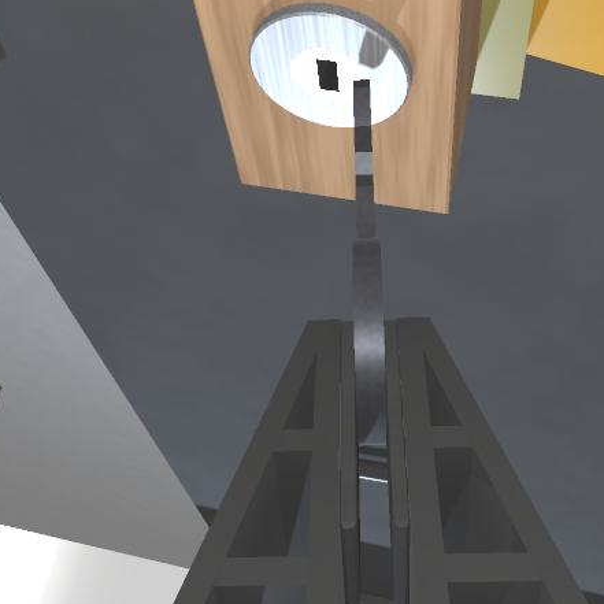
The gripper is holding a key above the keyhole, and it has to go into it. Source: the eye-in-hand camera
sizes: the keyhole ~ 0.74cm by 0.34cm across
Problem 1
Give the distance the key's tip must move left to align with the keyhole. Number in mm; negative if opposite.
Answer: 5.6

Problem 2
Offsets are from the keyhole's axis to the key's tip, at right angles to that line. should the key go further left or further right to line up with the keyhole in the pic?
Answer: further left

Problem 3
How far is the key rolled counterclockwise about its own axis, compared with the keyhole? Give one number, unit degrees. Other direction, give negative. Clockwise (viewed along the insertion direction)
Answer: -2.1

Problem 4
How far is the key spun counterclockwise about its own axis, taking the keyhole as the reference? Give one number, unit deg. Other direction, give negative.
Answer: -2.1

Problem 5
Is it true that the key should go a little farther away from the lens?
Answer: Yes

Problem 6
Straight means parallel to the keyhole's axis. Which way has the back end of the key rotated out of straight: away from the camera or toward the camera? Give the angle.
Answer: Away from the camera, 2.6°

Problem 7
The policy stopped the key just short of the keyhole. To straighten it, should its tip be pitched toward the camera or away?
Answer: Its tip should be pitched away from the camera.

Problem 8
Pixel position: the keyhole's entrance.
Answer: [328, 75]

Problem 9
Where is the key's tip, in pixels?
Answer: [361, 83]

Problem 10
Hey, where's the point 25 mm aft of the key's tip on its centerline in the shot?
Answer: [365, 221]

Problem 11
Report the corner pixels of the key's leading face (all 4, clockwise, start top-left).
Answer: [352, 80], [369, 79], [369, 86], [353, 87]

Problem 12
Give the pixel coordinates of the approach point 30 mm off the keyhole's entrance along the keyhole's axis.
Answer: [281, 225]

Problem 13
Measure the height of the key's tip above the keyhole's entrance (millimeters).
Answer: 2.0 mm

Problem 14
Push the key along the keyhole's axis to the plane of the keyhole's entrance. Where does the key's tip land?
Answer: [363, 74]

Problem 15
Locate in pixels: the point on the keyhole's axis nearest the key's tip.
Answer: [325, 84]
